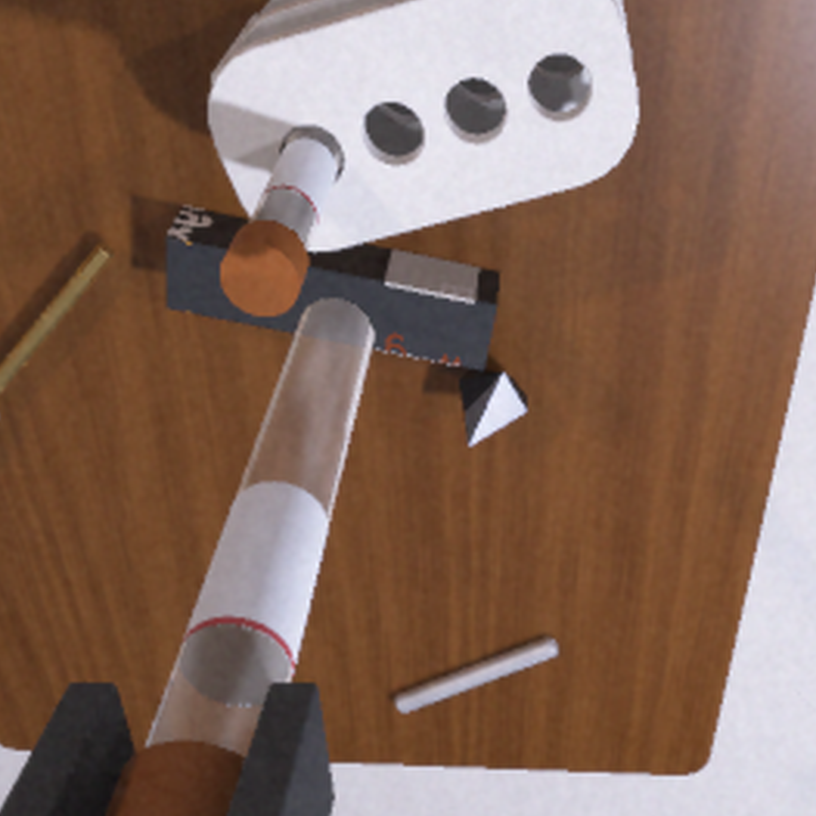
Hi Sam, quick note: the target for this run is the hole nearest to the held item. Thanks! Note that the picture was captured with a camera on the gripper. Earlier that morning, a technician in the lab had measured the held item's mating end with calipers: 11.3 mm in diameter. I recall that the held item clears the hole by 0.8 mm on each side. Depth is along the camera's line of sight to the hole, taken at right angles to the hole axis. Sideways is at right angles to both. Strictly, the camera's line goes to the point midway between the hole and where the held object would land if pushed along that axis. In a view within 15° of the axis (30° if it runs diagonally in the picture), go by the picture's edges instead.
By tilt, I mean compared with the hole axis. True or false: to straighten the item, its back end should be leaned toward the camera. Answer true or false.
false

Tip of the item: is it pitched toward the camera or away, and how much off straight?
Away, 2°

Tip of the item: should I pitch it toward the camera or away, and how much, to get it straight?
Toward, 2°
